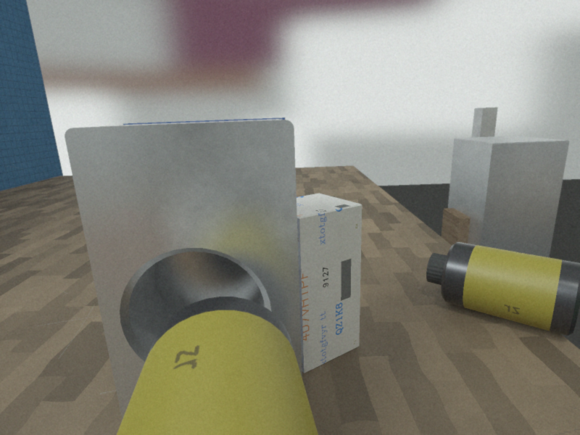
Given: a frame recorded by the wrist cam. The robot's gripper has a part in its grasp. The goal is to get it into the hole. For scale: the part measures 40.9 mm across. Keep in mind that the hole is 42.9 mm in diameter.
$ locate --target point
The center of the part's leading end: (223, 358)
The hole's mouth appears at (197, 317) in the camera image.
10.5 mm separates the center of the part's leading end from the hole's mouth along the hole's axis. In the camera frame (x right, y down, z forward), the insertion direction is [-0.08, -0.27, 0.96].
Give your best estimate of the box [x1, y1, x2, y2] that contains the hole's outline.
[126, 254, 264, 374]
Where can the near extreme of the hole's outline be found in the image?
(210, 255)
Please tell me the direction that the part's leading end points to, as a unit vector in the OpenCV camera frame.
[-0.15, -0.21, 0.97]
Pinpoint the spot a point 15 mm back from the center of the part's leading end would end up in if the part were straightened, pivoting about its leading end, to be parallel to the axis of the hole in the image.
(217, 397)
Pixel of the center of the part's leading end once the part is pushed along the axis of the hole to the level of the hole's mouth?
(226, 336)
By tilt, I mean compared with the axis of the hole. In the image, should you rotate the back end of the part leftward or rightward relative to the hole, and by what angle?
Leftward, 4°
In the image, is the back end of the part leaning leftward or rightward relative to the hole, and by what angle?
Rightward, 4°
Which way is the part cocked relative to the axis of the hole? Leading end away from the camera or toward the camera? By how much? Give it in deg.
4 degrees away
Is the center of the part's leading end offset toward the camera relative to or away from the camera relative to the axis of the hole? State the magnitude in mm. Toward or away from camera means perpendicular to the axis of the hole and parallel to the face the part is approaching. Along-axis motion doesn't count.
4.9 mm away
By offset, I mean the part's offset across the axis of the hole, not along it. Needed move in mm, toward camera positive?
4.9 mm
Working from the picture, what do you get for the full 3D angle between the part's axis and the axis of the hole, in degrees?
6
